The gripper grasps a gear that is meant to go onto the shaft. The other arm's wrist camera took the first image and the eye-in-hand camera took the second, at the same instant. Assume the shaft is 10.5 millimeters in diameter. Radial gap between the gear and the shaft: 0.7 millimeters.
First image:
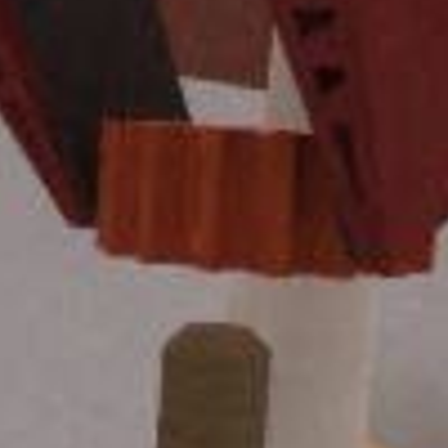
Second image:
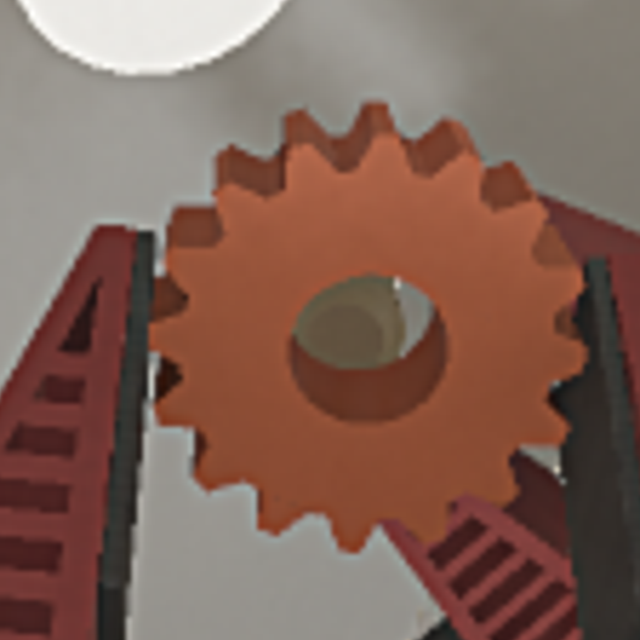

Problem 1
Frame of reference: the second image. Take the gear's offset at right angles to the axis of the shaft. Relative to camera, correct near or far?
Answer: Far
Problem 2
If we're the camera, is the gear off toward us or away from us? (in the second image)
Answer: toward us
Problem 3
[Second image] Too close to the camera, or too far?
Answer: Too close.
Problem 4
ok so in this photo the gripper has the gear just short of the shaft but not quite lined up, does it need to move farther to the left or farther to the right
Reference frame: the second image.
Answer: farther to the left
